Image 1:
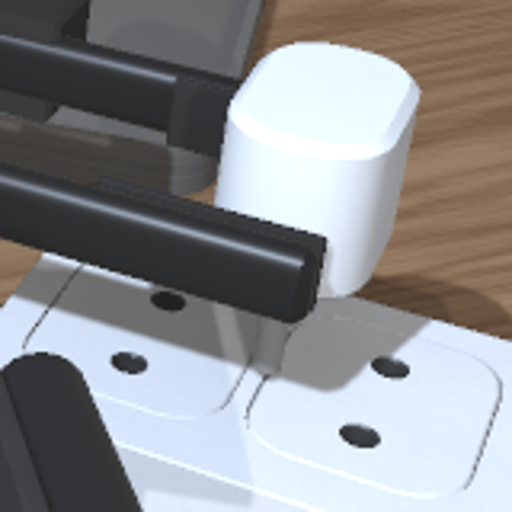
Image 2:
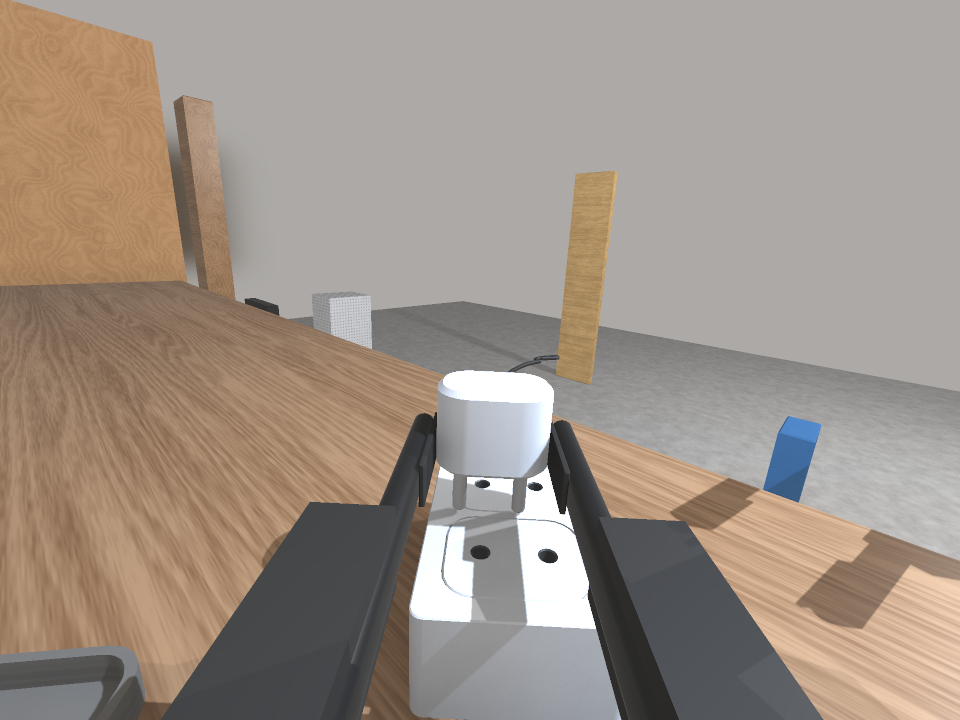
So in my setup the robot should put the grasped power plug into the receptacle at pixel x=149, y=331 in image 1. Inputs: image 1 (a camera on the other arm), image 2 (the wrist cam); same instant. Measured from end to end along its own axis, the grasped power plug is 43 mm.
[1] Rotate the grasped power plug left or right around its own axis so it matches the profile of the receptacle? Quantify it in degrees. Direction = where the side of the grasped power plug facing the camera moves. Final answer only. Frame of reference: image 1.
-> 0°
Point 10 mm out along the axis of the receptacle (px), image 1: (156, 277)
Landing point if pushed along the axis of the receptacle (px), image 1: (281, 343)
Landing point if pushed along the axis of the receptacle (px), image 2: (488, 511)
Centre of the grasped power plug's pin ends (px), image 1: (282, 337)
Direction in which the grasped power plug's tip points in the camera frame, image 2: [-0.05, 0.96, 0.28]
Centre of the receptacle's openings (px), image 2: (514, 554)

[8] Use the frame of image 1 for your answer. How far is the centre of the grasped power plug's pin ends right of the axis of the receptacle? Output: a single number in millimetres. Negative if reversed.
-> 19.7

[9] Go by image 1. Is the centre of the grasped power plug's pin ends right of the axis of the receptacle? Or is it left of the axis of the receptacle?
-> Right

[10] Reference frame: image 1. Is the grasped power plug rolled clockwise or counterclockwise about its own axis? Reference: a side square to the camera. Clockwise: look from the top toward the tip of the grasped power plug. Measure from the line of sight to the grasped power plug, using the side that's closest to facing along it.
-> Clockwise
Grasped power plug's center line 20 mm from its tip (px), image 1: (302, 227)
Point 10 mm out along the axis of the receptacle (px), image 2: (516, 523)

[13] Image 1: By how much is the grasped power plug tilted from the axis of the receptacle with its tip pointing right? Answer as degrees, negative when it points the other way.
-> 0

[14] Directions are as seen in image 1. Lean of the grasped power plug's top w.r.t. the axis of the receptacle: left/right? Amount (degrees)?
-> 0°
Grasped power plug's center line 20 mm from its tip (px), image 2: (491, 452)
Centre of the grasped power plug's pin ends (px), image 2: (488, 508)
